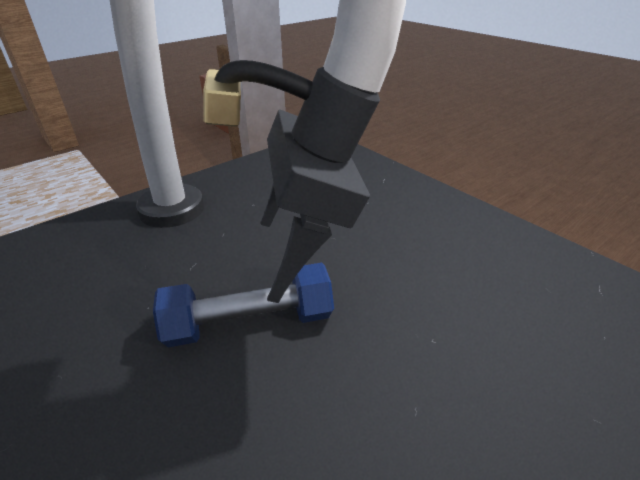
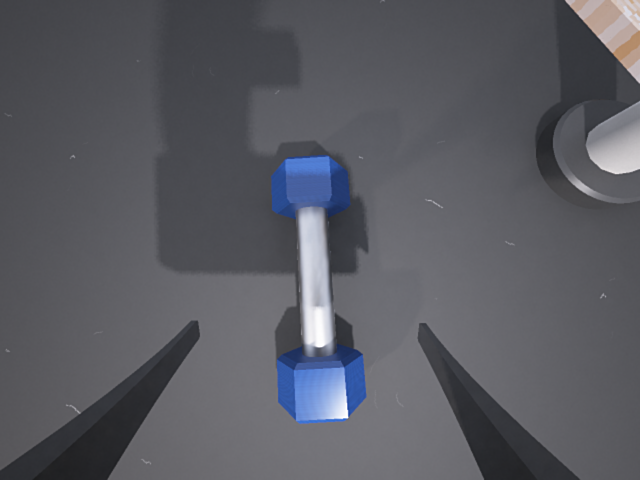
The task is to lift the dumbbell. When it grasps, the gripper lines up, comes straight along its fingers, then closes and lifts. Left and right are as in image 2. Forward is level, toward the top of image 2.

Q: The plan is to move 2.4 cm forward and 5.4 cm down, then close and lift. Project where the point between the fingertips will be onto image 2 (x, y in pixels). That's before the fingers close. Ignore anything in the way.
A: [313, 280]

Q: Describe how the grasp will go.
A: It's held firmly, and lifts cleanly.

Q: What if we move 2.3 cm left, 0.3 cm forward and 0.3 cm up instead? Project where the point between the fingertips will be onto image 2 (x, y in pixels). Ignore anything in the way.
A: [259, 323]

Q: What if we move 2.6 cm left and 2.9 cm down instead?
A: [268, 320]

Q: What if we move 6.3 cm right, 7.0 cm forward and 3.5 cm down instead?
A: [407, 210]

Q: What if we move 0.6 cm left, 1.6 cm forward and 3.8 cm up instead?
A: [285, 300]

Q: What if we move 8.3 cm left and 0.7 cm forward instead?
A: [143, 314]

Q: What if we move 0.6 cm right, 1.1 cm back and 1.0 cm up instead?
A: [319, 358]

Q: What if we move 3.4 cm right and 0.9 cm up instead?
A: [381, 332]

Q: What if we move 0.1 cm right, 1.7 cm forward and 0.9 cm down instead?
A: [311, 292]
